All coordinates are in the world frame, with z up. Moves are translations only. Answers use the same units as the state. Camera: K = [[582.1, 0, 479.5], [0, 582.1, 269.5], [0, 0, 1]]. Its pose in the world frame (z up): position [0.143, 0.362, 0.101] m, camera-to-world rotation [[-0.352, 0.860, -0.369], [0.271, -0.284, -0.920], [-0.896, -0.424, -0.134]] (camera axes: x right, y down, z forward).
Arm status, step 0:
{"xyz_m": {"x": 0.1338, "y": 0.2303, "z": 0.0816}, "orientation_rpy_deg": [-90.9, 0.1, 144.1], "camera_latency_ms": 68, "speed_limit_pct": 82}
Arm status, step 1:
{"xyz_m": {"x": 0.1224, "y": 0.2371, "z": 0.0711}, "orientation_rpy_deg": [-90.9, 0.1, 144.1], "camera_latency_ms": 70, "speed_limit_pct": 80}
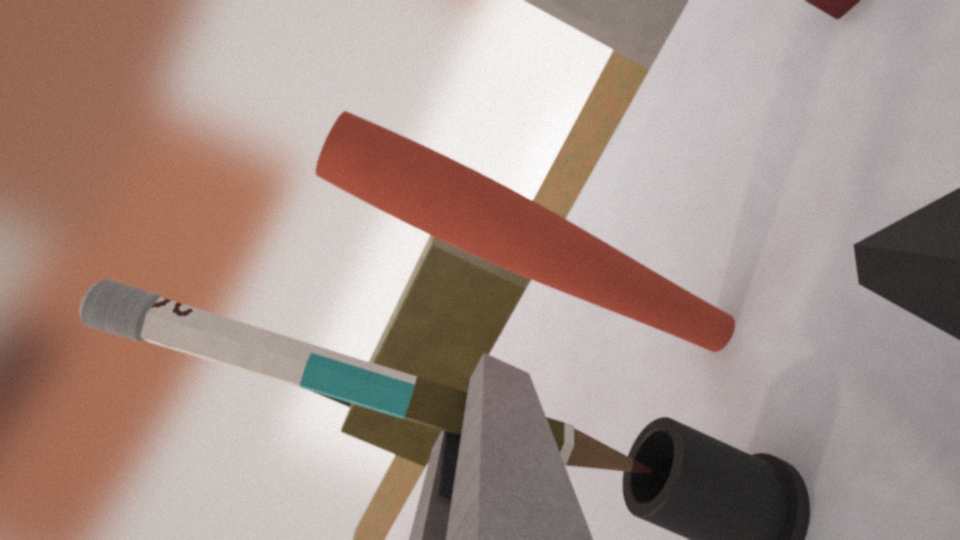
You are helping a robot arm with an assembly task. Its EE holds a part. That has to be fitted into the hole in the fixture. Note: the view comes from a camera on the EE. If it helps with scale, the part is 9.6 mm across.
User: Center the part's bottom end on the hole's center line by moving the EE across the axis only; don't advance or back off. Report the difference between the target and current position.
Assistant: {"x": -0.0019, "y": -0.0036, "z": 0.0000}
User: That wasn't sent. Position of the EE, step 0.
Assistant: {"x": 0.1338, "y": 0.2303, "z": 0.0816}
